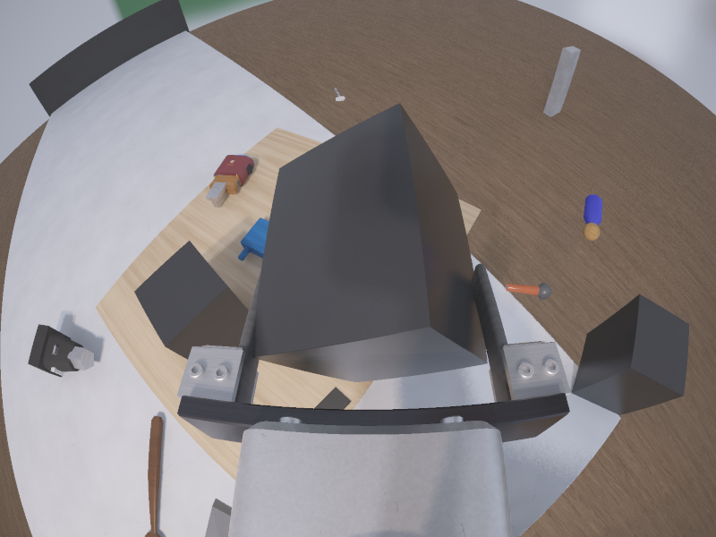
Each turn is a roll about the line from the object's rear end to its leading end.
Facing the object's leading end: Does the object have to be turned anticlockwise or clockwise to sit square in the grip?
Anticlockwise
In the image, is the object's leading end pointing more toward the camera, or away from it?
Away
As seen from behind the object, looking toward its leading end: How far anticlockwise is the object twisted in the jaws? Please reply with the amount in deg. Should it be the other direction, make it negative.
+30
